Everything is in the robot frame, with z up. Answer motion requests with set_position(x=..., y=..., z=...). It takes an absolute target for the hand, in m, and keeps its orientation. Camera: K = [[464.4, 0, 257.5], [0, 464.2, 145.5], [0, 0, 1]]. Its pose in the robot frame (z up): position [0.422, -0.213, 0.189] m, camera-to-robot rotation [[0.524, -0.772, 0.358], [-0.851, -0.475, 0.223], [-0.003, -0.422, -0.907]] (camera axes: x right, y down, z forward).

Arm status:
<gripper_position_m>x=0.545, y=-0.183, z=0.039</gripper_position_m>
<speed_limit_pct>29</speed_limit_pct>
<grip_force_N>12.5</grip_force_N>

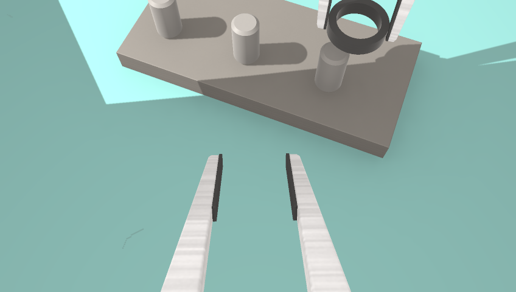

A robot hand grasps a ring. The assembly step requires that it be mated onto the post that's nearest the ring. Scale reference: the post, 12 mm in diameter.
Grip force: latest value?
12.5 N

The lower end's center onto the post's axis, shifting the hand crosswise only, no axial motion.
set_position(x=0.535, y=-0.180, z=0.039)

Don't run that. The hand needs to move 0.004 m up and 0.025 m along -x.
set_position(x=0.520, y=-0.183, z=0.043)
